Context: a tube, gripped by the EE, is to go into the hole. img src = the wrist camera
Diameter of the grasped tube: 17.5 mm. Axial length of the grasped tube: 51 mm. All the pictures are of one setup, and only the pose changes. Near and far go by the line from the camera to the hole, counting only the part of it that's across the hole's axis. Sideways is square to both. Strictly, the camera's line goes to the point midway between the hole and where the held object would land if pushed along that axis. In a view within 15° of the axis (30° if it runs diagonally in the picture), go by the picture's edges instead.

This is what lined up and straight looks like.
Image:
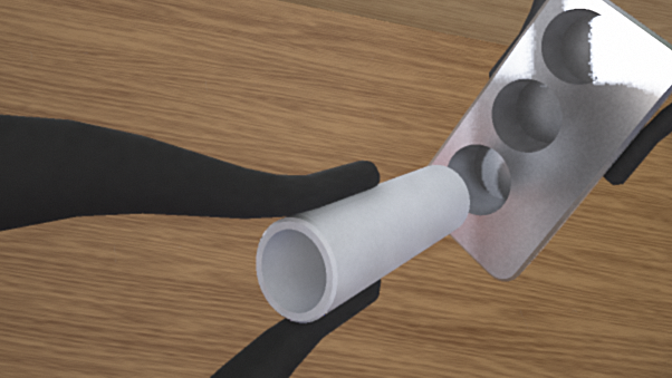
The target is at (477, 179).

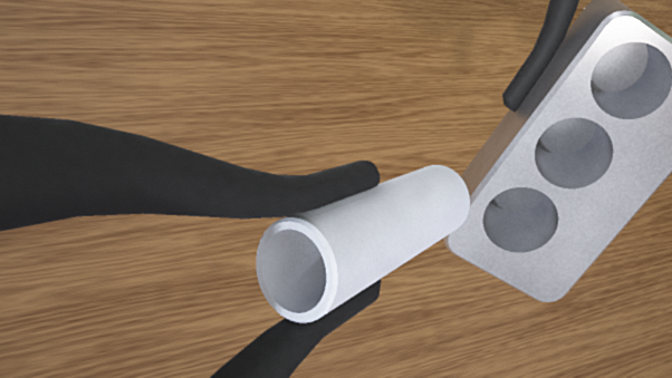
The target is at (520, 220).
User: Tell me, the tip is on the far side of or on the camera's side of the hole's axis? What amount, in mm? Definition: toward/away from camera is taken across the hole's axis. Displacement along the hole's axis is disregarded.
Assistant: Camera's side, 13.2 mm
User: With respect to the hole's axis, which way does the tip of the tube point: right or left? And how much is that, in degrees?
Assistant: Right, 24°
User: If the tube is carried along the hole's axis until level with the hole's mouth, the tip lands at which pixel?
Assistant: (441, 179)

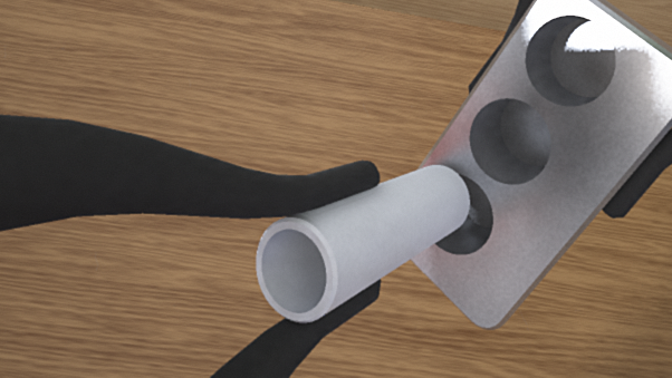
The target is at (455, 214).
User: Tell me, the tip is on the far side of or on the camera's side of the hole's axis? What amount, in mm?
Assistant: Far side, 0.5 mm
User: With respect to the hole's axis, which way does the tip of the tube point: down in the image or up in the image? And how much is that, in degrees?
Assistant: Down, 2°
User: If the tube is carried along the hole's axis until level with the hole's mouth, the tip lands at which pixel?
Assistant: (443, 196)

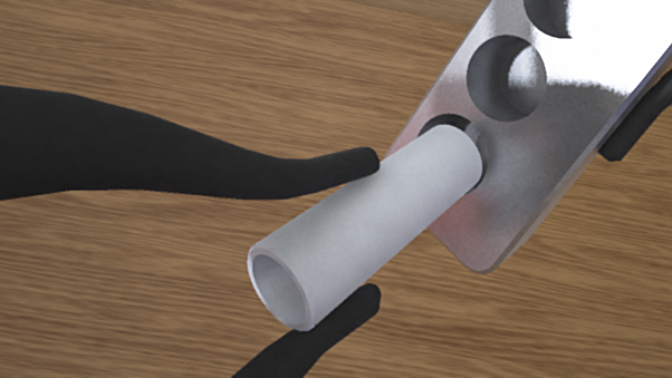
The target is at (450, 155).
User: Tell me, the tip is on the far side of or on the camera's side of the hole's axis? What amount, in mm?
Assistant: Camera's side, 2.3 mm
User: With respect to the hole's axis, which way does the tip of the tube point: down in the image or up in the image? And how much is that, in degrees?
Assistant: Up, 13°
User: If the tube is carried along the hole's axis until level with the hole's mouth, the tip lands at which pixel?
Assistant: (458, 155)
